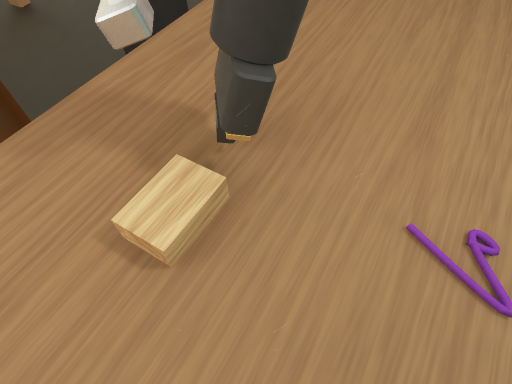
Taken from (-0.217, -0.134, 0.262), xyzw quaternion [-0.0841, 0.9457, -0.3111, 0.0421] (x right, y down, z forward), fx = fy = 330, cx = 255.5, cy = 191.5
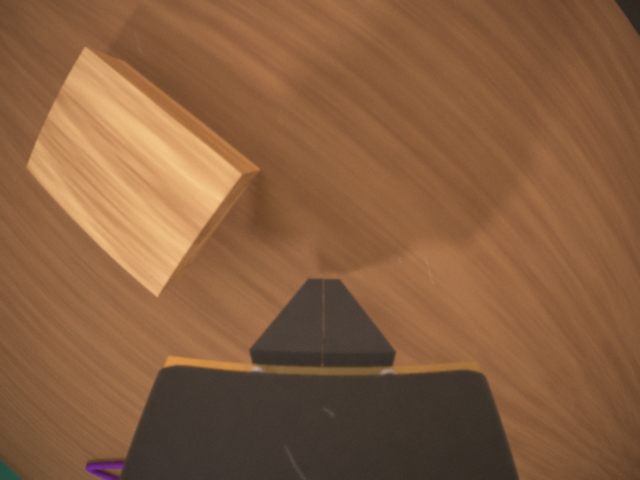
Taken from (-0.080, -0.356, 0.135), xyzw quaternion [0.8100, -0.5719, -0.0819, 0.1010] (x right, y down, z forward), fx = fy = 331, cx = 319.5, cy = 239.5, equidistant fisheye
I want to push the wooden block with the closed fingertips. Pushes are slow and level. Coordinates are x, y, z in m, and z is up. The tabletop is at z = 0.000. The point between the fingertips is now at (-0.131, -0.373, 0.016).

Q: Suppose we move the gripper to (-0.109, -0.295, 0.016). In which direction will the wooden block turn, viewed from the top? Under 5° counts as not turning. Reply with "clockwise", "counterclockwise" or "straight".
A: straight

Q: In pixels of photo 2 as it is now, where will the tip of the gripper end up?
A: (154, 177)

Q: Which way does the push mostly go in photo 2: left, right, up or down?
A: left

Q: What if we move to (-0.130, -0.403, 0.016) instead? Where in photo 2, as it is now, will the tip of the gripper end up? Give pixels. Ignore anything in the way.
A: (393, 314)

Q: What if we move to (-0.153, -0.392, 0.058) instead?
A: (355, 422)

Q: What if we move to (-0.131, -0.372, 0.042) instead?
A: (320, 326)
